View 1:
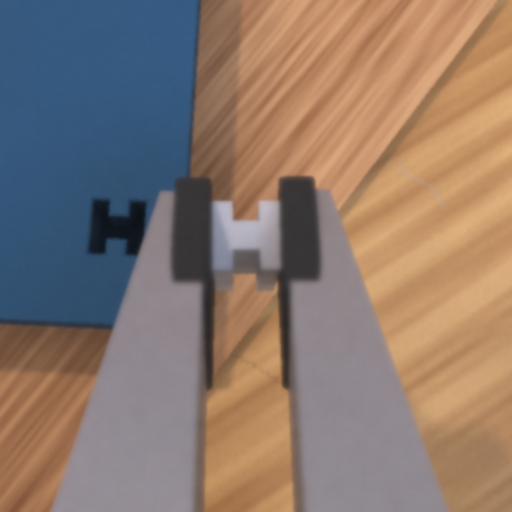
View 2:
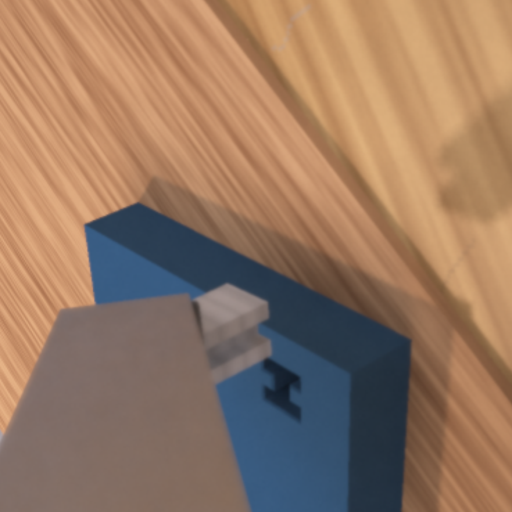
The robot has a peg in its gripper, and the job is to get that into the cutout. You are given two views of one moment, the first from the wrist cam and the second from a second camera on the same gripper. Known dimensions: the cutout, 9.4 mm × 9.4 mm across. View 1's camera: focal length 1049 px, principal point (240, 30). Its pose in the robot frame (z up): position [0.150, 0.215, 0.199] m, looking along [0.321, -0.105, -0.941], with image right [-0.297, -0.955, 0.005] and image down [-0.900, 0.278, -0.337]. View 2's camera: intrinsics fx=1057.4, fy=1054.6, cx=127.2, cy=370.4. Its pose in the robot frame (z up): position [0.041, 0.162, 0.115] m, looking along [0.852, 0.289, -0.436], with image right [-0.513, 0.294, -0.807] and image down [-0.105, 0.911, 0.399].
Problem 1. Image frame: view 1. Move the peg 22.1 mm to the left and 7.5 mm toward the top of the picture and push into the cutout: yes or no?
No. Turn the peg 3° clockwise, as seen from its tail end. Then make that move, and slide it straight in.

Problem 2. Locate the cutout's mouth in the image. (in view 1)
(117, 227)

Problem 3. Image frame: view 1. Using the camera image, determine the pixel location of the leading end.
(244, 261)

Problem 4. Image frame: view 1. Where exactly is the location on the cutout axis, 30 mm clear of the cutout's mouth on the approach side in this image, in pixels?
(96, 194)

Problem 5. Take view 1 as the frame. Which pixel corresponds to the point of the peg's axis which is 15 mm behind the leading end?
(245, 248)

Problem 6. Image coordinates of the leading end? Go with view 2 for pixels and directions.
(249, 319)

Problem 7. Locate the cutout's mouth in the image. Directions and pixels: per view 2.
(280, 388)

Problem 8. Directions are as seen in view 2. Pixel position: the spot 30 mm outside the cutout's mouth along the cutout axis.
(143, 463)

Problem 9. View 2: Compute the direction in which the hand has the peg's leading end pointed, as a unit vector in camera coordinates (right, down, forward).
[0.81, -0.40, 0.44]

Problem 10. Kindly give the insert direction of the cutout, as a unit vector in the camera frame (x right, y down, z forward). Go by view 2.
[0.81, -0.40, 0.44]

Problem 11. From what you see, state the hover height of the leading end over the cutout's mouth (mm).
11.8

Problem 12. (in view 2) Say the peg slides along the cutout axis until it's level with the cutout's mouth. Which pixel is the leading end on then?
(305, 291)

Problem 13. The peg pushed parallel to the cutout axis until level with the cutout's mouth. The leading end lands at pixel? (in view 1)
(243, 270)

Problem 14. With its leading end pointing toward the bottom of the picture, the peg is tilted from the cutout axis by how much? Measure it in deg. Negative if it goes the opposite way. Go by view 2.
0
